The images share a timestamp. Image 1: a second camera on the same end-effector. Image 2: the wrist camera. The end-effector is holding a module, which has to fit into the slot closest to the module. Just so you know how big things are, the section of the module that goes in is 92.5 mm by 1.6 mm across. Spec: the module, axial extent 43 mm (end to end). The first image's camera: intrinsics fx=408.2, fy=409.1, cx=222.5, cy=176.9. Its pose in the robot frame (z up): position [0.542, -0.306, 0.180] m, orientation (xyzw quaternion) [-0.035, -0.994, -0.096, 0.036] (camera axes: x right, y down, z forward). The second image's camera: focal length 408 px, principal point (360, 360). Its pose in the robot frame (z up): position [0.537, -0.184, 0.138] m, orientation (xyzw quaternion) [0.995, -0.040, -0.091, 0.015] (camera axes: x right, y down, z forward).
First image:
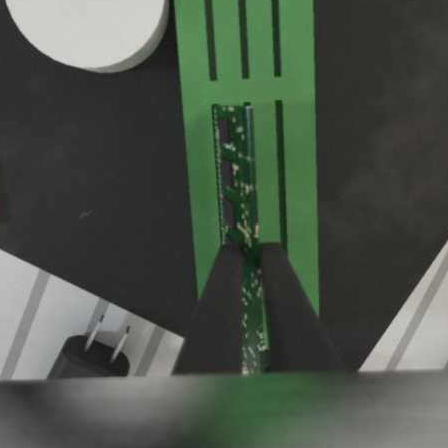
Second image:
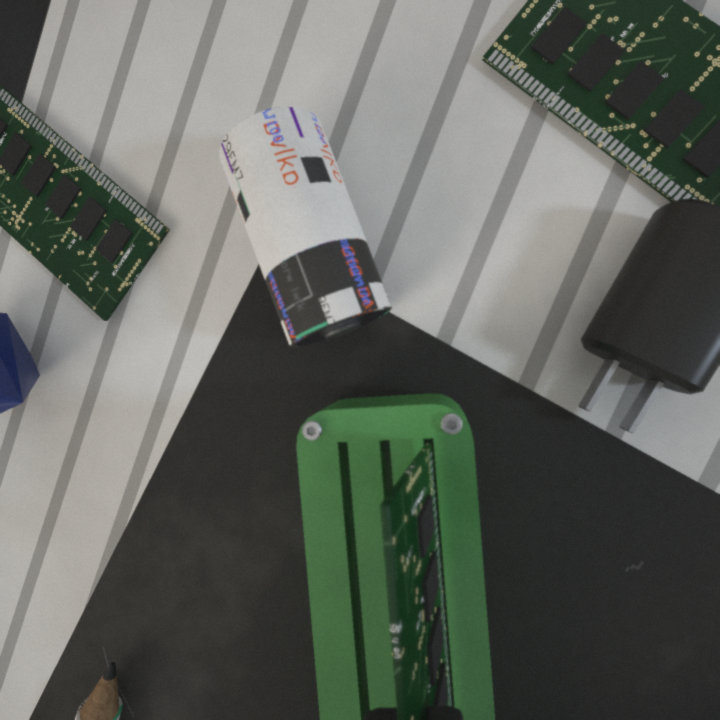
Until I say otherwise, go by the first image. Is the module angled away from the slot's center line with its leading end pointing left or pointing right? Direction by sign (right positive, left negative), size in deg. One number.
-9

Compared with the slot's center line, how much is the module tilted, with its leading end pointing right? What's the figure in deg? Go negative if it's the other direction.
-9

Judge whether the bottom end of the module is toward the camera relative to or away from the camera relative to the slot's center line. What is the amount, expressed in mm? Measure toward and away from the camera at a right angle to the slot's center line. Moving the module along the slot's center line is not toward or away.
0.2 mm toward
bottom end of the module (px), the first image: (223, 226)
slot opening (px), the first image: (223, 224)
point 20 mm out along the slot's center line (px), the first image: (227, 242)
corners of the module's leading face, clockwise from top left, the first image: (213, 112), (218, 111), (232, 328), (228, 328)
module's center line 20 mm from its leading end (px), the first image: (236, 242)
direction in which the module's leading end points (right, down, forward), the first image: [-0.23, -0.17, 0.96]
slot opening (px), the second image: (441, 606)
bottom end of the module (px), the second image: (441, 612)
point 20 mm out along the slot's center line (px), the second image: (442, 661)
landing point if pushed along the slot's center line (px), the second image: (441, 607)
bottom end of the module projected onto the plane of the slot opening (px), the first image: (223, 224)

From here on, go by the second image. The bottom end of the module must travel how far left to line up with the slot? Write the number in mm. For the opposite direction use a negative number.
0.0

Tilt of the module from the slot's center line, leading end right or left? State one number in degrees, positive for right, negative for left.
9

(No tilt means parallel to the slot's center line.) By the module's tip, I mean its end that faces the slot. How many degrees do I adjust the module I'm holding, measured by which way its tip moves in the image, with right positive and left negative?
-9°
